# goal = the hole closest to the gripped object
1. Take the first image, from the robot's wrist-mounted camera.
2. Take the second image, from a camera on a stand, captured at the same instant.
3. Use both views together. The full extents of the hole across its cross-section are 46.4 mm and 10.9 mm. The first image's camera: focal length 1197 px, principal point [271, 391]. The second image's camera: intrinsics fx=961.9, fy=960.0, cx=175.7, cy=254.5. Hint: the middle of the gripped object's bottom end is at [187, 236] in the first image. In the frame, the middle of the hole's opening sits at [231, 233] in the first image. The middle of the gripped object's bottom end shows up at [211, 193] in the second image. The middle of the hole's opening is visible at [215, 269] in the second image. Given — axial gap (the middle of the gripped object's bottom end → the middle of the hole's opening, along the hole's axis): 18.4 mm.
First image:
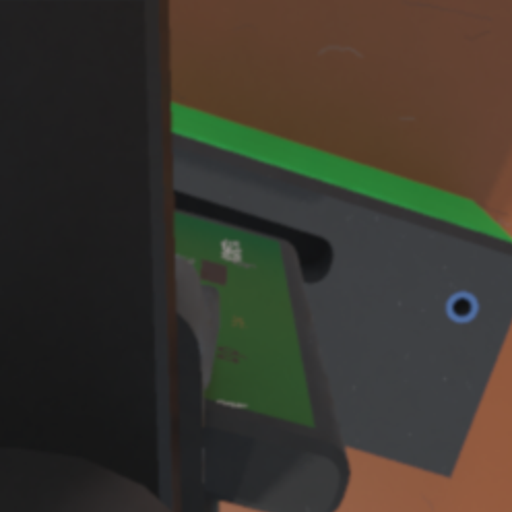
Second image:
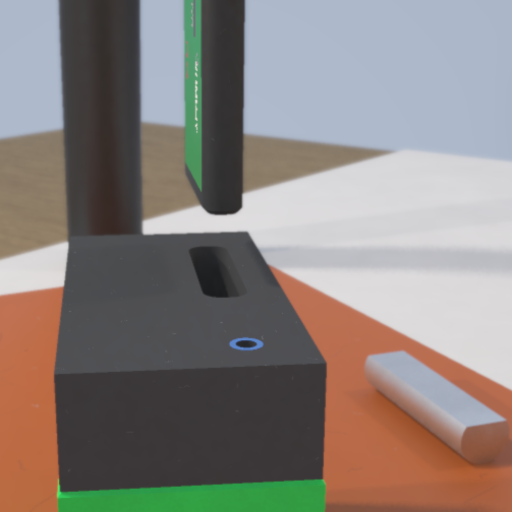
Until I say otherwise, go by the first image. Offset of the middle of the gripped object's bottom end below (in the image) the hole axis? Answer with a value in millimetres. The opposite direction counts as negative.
-2.6
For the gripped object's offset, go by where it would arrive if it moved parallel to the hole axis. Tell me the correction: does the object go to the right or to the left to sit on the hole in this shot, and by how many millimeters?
To the right, 8.3 millimeters
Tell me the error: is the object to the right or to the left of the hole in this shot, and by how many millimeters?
To the left, 8.3 millimeters
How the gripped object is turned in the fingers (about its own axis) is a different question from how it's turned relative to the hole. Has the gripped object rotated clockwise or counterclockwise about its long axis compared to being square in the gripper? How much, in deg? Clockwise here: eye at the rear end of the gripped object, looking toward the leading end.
16° clockwise
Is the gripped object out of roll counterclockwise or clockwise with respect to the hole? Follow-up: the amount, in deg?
1° counterclockwise
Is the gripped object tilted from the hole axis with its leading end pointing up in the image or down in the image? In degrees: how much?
1° up
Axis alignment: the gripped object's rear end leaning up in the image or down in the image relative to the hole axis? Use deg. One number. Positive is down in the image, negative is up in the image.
+1
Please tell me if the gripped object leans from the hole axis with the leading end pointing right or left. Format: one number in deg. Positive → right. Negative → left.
-2
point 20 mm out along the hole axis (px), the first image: [228, 251]
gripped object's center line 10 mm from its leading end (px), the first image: [185, 246]
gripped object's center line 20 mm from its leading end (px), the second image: [212, 118]
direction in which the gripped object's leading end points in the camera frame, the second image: [0.01, 0.95, 0.31]
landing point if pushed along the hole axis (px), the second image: [212, 260]
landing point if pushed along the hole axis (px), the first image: [193, 221]
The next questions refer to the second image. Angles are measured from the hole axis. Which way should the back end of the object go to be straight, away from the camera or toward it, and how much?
Away from the camera, 2 degrees.
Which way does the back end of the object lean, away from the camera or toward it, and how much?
Toward the camera, 2 degrees.
